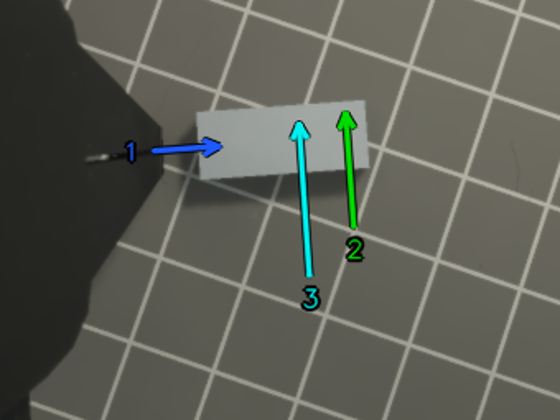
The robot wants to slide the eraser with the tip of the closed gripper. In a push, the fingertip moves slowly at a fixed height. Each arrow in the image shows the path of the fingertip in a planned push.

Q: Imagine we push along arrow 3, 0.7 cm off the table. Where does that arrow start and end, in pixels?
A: From (309, 275) to (299, 124)

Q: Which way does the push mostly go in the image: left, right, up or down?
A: up

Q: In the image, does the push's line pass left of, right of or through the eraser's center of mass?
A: Right of it

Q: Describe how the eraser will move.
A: It slides, and turns counterclockwise by about 25° (seen from above).
